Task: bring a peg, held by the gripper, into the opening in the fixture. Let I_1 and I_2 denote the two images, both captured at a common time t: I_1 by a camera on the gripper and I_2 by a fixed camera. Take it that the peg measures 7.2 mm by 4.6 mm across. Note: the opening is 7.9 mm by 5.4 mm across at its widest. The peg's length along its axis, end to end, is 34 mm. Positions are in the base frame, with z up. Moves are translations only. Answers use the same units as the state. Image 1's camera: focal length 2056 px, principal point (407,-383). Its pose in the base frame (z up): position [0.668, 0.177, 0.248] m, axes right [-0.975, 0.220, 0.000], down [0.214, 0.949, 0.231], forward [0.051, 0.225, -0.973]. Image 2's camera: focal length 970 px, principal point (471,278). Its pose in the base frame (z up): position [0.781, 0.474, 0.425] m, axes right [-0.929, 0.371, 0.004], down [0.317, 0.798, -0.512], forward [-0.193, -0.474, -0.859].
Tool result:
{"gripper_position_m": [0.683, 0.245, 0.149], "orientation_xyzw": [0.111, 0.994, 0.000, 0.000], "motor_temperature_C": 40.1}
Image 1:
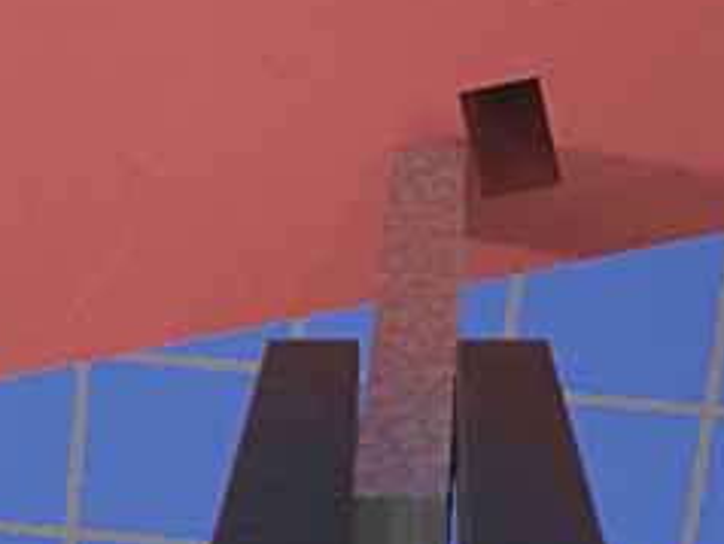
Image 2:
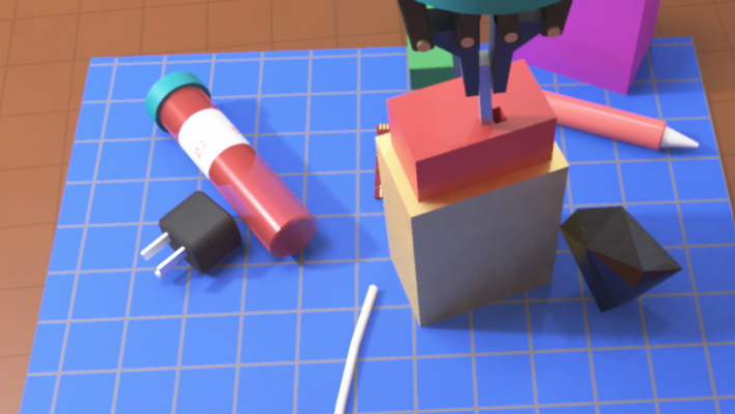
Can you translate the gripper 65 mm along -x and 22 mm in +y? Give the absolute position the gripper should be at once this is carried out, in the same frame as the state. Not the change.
[0.618, 0.267, 0.149]
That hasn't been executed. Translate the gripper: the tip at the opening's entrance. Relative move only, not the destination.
[-0.006, -0.001, -0.003]
